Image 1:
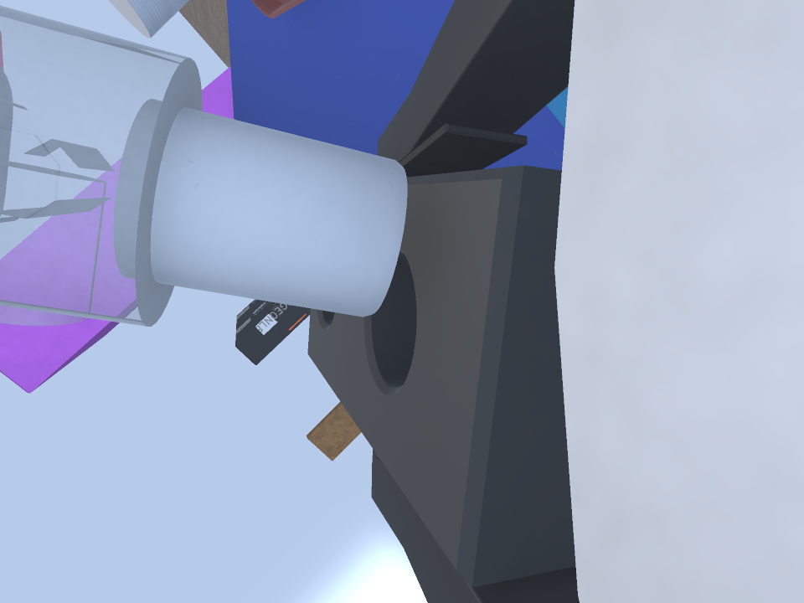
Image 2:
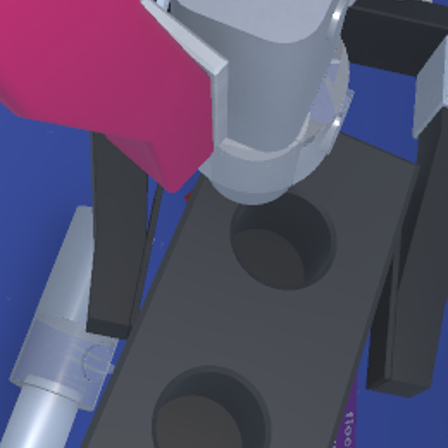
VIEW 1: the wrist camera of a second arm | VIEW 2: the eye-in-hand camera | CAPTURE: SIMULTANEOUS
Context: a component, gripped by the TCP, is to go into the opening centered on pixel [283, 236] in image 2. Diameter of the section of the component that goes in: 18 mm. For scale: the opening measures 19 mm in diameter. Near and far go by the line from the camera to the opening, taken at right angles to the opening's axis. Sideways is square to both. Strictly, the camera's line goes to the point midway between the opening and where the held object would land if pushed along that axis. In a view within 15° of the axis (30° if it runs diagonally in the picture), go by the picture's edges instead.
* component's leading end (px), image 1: [383, 240]
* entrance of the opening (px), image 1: [386, 318]
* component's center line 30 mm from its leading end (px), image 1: [92, 180]
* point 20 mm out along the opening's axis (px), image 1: [234, 317]
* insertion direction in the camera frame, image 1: [0.93, 0.02, 0.37]
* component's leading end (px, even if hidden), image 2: [251, 160]
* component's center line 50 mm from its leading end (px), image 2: [261, 45]
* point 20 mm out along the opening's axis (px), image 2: [309, 197]
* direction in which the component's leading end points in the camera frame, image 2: [0.02, 0.41, 0.91]
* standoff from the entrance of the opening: 0.5 cm
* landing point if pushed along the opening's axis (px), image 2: [246, 170]
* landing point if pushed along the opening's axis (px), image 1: [421, 243]

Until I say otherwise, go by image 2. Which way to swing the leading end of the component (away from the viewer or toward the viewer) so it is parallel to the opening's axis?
toward

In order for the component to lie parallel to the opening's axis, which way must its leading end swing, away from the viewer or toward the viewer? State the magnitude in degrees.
toward, 9 degrees

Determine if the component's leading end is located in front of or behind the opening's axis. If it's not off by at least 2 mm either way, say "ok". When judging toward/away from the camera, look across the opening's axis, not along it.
behind

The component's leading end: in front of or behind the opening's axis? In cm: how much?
behind, 0.8 cm

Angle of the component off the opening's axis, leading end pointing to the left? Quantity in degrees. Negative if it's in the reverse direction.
-6

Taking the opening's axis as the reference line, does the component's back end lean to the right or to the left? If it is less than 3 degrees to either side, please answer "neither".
left

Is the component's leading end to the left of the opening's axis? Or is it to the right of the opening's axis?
left

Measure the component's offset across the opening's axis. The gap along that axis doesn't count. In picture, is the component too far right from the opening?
No
